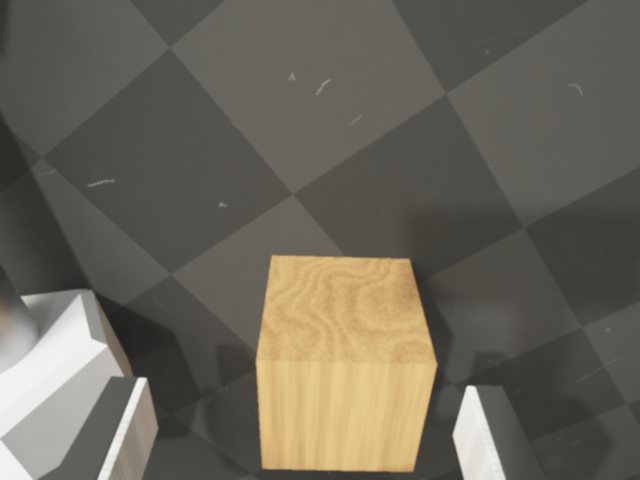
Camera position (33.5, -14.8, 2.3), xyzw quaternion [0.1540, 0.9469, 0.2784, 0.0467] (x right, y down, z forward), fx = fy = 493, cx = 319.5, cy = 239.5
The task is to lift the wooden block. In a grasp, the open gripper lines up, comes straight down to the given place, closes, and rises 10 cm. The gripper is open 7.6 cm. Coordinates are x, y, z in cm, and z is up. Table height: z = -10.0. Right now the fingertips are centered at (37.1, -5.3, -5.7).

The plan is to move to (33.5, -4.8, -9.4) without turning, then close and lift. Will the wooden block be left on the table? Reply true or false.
true
